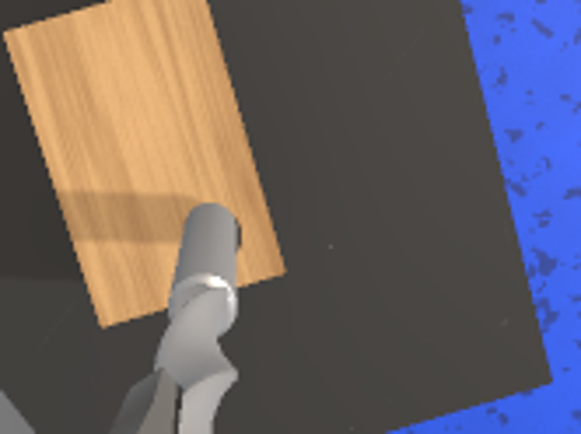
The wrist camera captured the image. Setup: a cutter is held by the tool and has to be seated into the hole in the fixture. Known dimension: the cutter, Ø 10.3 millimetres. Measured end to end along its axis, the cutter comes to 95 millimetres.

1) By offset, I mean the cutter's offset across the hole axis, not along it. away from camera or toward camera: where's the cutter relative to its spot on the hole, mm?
toward camera, 3 mm
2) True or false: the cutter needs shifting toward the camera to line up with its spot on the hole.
False
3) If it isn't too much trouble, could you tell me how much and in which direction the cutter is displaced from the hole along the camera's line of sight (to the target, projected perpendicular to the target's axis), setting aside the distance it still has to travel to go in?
3 mm toward the camera
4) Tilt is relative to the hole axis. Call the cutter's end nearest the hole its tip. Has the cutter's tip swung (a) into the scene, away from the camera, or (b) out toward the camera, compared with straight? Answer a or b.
b
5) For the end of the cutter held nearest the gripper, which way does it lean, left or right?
left
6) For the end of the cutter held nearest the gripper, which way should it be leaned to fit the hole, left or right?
right
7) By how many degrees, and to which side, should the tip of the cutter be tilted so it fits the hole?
2° to the left
